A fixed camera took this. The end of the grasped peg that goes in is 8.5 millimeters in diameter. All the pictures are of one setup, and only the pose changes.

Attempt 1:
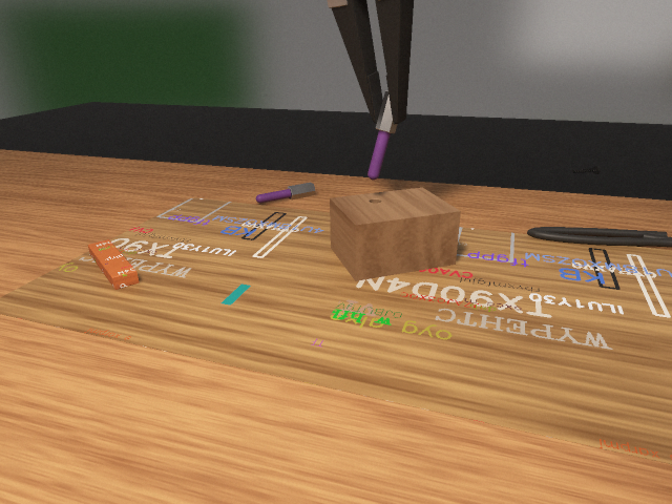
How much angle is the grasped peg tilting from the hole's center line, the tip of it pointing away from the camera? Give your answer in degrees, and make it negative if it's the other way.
-9
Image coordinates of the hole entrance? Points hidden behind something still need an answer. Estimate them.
(375, 200)
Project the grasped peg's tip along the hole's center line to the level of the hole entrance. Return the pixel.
(371, 199)
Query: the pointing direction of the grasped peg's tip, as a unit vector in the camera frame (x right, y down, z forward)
[-0.24, 0.93, 0.28]

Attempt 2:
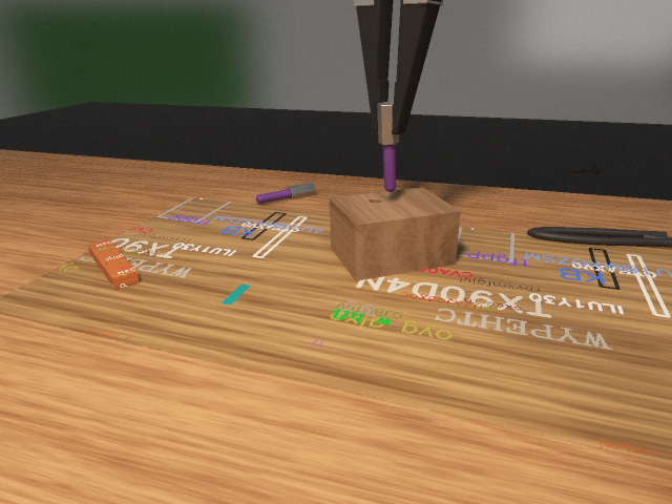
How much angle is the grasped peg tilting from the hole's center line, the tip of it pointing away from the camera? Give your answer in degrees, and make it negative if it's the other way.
2
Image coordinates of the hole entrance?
(375, 200)
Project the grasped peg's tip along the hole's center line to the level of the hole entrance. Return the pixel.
(390, 202)
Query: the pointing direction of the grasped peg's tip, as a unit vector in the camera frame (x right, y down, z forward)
[0.07, 0.90, 0.44]

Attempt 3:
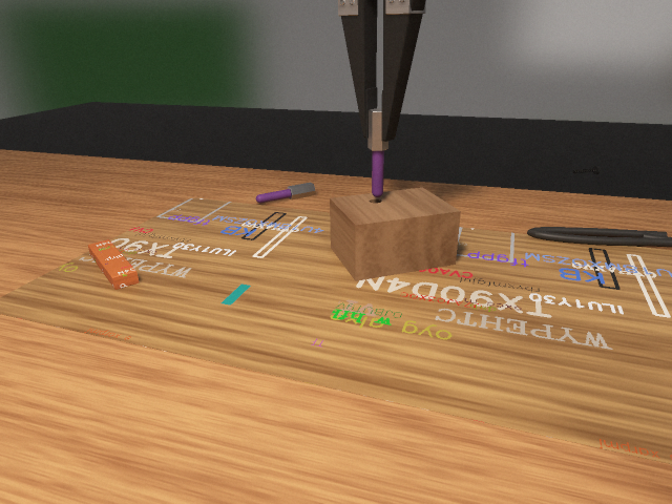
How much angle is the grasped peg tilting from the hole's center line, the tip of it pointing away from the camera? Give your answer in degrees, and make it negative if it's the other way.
1
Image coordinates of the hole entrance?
(375, 200)
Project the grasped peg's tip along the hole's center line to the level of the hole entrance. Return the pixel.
(377, 201)
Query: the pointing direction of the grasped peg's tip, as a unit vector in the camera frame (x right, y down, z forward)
[0.01, 0.90, 0.43]

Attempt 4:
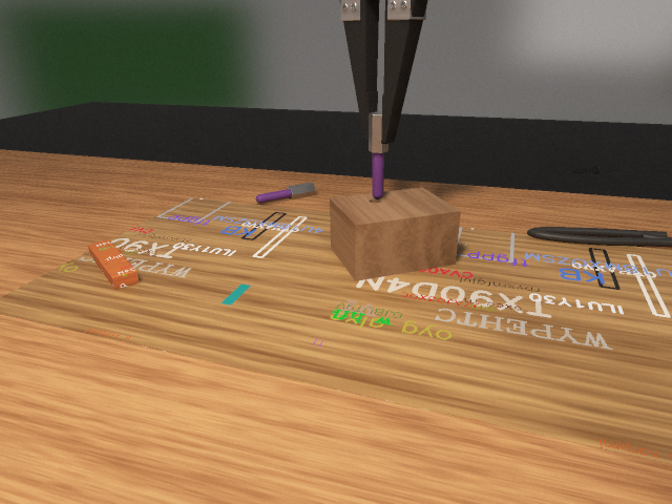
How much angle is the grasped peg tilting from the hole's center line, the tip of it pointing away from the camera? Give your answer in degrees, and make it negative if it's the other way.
0
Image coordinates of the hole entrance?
(375, 200)
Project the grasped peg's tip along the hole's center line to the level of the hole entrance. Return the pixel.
(377, 198)
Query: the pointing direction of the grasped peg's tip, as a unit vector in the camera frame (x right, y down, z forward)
[0.02, 0.91, 0.42]

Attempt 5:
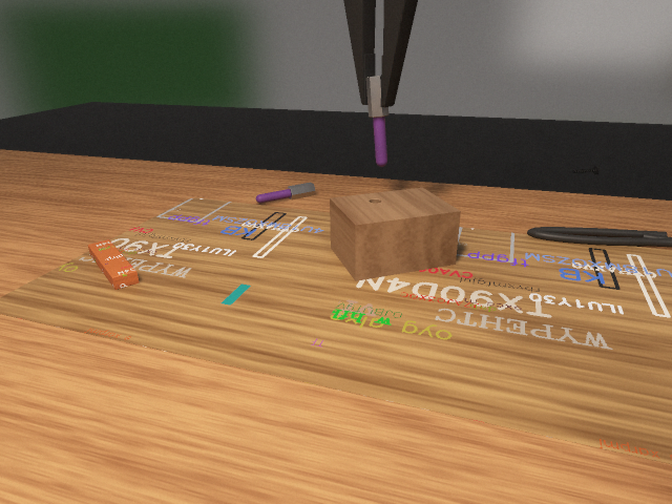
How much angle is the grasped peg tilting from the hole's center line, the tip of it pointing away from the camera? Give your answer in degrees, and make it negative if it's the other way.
-4
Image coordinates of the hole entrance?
(375, 200)
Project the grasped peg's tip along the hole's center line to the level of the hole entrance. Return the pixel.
(381, 198)
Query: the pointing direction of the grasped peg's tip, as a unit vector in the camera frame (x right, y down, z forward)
[0.09, 0.94, 0.34]

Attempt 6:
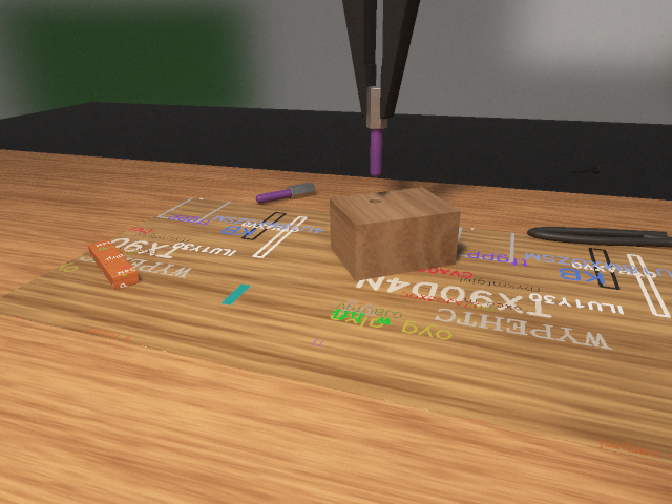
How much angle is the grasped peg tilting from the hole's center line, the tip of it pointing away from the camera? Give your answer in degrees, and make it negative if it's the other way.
0
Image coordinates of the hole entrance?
(375, 200)
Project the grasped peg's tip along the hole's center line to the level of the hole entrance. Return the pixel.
(375, 200)
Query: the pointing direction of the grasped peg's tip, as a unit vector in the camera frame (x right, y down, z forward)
[0.01, 0.91, 0.42]

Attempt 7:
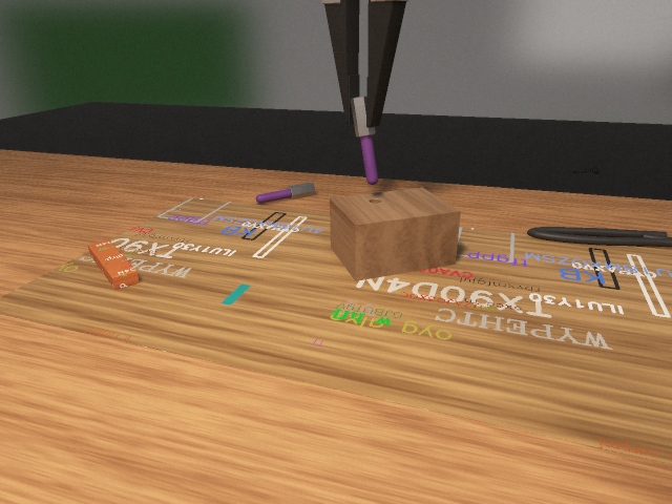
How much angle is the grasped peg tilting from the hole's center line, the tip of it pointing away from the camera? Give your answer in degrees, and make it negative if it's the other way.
-10
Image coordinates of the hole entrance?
(375, 200)
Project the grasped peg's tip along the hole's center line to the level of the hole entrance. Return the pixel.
(372, 200)
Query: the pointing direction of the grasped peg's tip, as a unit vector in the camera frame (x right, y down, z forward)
[0.16, 0.95, 0.25]

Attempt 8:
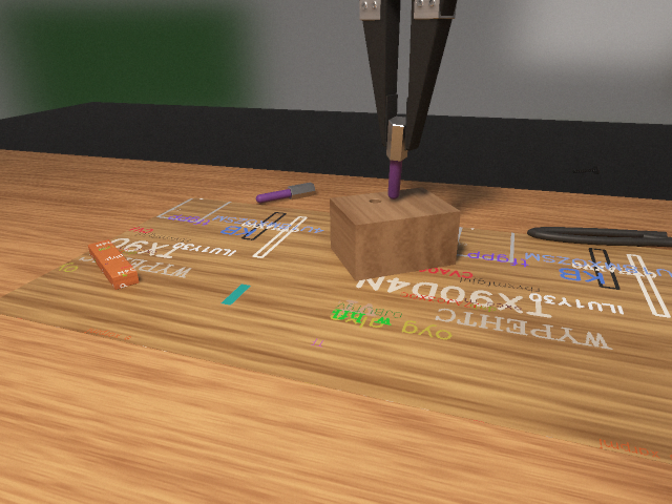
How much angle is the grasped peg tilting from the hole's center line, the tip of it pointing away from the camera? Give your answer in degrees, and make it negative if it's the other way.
18
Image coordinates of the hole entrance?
(375, 200)
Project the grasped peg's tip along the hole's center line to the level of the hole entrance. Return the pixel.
(393, 201)
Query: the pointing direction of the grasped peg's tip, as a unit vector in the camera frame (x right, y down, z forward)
[0.01, 0.74, 0.68]
